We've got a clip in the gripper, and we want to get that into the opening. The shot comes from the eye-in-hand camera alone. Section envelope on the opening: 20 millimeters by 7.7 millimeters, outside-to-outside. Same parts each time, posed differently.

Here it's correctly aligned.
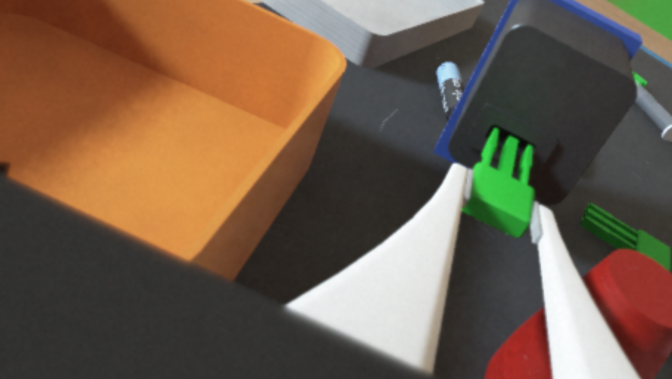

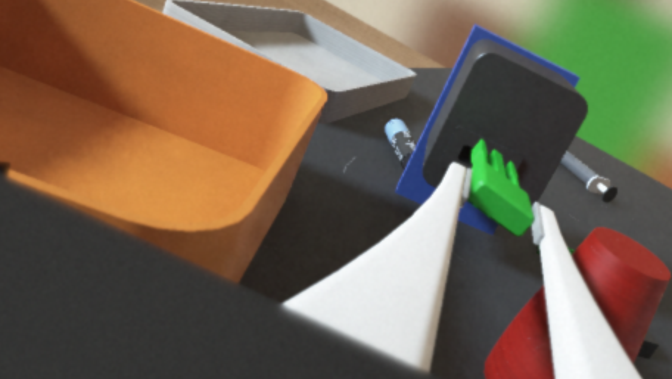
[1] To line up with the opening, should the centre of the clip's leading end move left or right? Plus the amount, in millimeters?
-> 5.1 mm left
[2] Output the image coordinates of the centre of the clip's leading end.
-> (492, 157)
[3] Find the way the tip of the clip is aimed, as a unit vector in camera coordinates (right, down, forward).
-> [0.00, -0.32, 0.95]

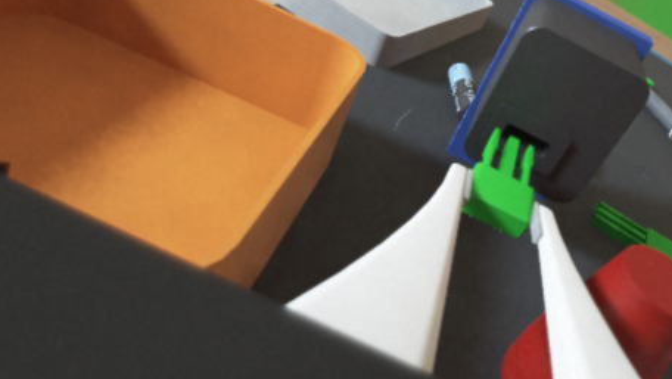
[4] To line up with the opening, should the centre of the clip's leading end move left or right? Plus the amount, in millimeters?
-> 5.0 mm right
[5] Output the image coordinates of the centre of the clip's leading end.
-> (511, 143)
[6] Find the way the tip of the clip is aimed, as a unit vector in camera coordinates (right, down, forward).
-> [0.19, -0.48, 0.86]

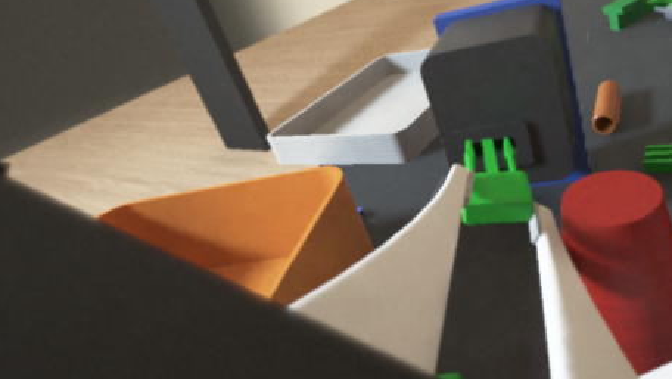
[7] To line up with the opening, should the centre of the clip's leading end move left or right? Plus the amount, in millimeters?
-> 2.2 mm right
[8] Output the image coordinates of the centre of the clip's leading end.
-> (487, 145)
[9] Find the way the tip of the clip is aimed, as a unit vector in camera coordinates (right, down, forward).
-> [-0.03, -0.43, 0.90]

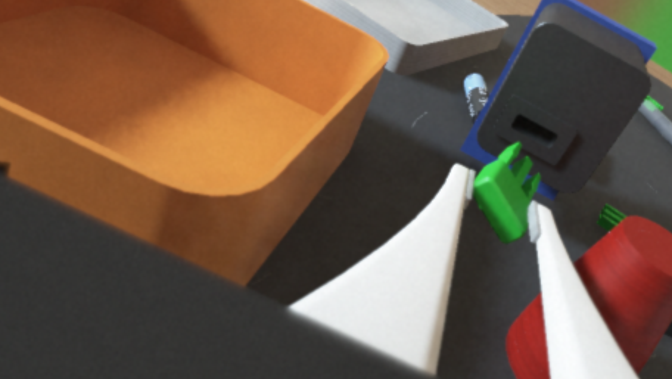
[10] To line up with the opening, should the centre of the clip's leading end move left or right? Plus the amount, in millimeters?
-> 0.8 mm right
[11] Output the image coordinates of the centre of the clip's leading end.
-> (523, 162)
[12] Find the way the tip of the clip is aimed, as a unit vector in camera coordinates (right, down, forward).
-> [0.28, -0.29, 0.92]

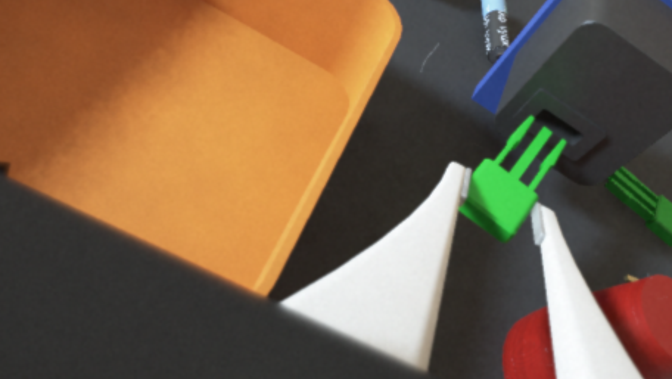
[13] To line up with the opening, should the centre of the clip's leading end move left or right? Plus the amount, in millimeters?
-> 4.5 mm right
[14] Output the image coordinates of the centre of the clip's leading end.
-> (545, 133)
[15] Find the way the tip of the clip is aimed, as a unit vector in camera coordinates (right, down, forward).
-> [0.51, -0.58, 0.64]

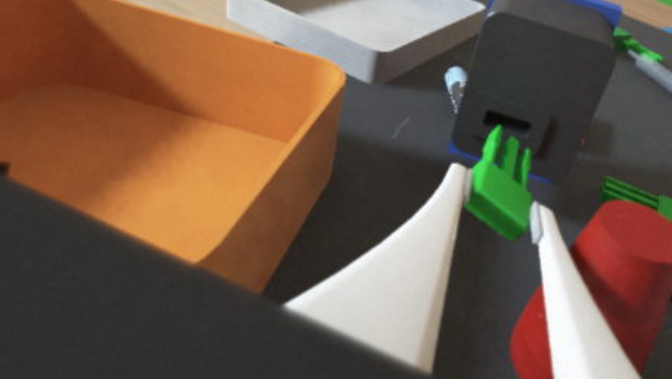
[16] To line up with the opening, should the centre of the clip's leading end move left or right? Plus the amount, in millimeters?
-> 2.9 mm left
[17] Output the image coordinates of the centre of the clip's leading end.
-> (510, 143)
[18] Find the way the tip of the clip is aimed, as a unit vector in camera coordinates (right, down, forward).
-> [0.17, -0.48, 0.86]
